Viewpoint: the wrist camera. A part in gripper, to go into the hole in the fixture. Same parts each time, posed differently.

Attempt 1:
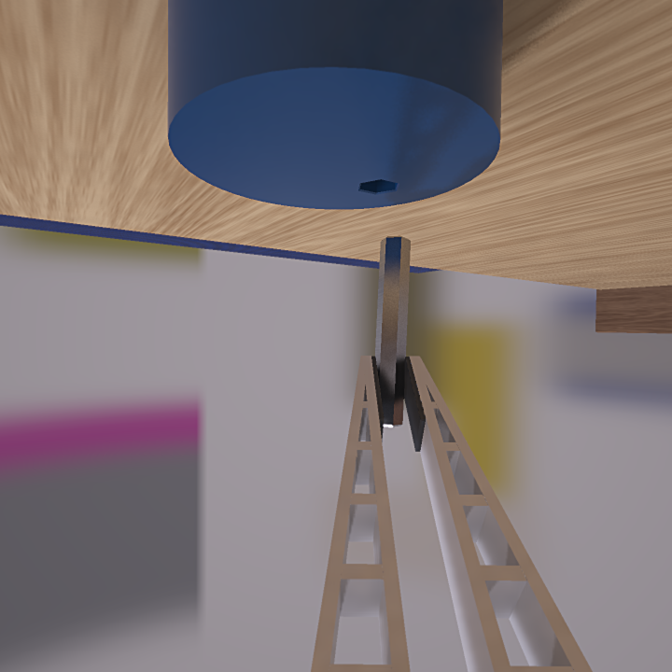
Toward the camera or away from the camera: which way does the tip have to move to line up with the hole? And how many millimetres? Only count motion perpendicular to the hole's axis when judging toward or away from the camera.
26 mm toward
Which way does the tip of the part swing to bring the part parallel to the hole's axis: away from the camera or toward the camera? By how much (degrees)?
4.8° toward

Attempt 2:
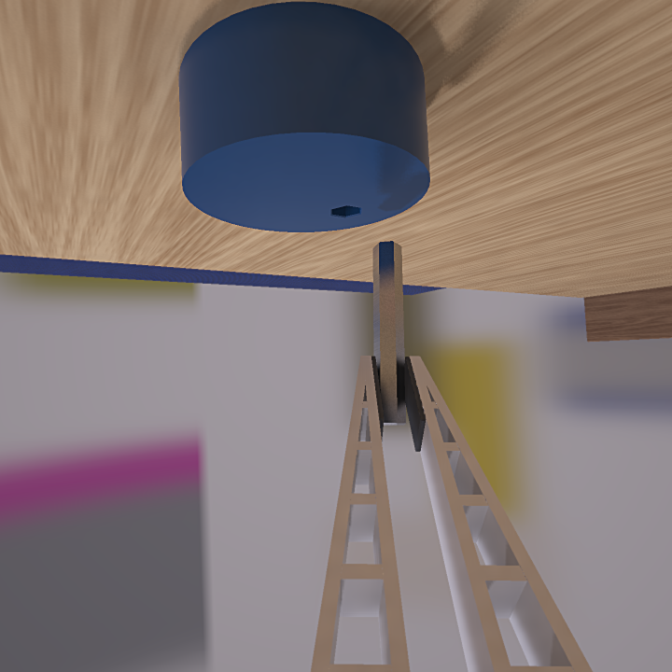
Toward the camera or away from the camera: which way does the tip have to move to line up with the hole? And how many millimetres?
0 mm
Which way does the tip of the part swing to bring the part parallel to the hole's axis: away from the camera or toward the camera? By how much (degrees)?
10.0° toward

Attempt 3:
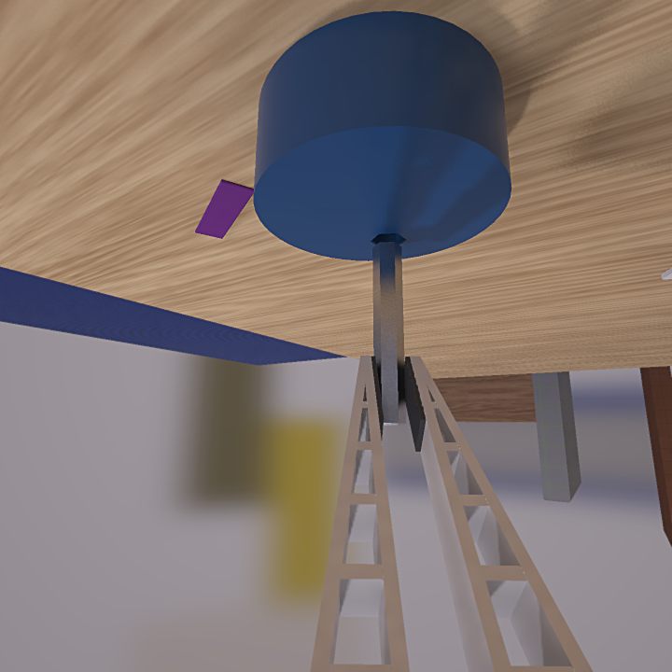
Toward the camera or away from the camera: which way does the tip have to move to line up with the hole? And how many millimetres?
0 mm
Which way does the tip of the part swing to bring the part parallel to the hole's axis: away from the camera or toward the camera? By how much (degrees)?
0.1° away

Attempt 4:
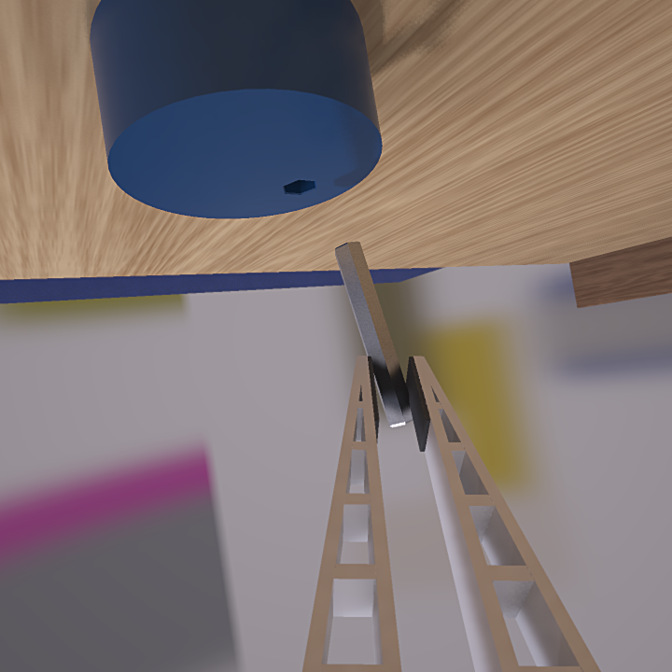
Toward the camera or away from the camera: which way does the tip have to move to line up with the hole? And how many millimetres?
5 mm toward
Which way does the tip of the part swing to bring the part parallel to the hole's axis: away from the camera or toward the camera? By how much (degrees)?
3.9° toward

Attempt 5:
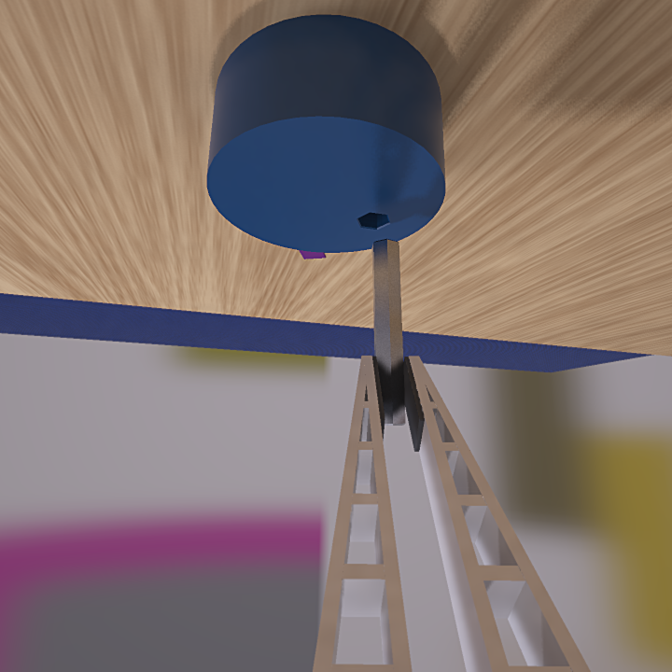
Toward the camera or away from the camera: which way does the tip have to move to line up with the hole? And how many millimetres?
1 mm away
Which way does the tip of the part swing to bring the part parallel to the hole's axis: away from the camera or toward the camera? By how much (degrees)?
4.2° away

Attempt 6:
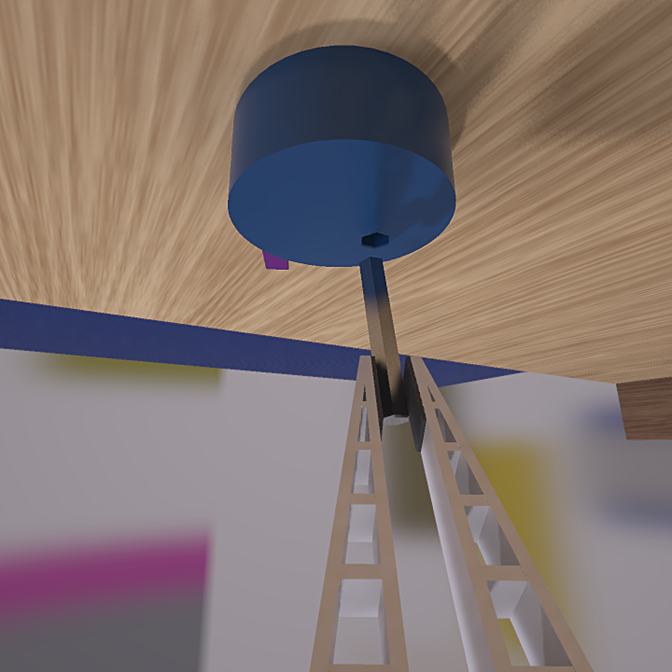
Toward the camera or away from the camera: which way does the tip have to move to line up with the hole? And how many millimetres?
4 mm toward
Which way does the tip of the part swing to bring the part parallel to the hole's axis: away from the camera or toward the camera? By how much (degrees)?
12.5° toward
